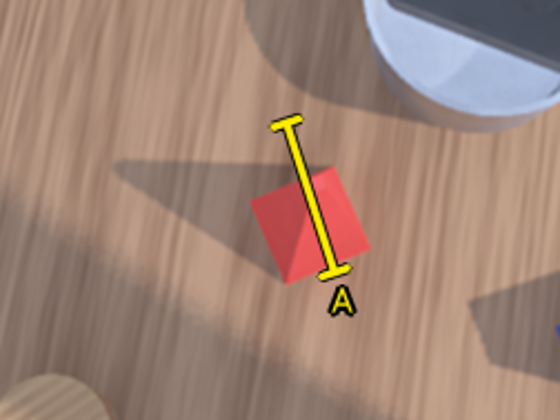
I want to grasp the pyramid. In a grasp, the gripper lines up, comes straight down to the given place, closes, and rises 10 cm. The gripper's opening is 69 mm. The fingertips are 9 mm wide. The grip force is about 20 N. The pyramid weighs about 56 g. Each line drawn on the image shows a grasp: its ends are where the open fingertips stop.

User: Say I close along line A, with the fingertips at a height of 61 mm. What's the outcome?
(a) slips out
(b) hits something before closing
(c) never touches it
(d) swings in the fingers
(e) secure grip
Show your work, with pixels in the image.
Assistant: Open fingertips: (286, 122) and (334, 272)
Way in: clear.
The fingers overlap it by 22 mm from their tips.
Width at the pads: 16 mm
Once gripped, the pads press on it about 15° from head-on.
Weight: about 56 g
Center of mass: (311, 214), 2 mm horizontally from the middle of where it's gripped
The pads can hold that.
Answer: e
